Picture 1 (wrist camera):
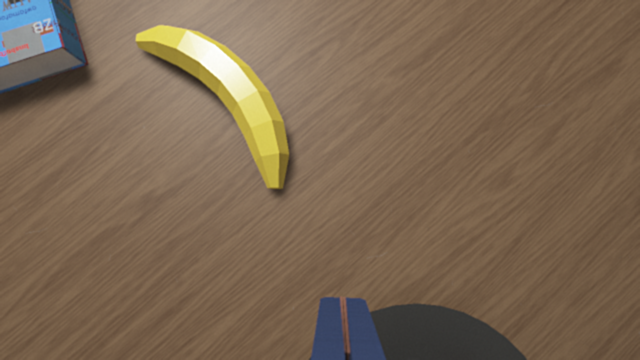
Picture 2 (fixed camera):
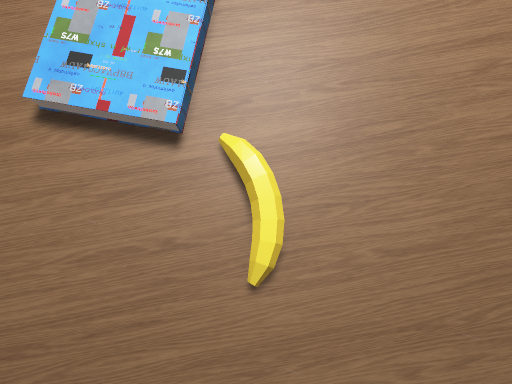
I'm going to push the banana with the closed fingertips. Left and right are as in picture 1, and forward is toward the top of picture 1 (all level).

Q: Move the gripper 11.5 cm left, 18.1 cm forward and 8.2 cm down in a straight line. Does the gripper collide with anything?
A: No.
